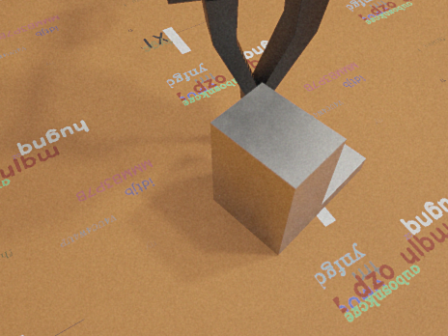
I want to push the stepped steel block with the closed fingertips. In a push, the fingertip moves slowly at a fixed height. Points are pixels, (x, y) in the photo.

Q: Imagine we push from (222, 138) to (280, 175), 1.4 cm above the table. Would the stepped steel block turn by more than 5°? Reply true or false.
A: true

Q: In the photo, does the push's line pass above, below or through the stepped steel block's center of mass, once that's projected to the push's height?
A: Above it

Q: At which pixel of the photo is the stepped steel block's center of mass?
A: (277, 171)

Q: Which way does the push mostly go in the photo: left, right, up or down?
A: right
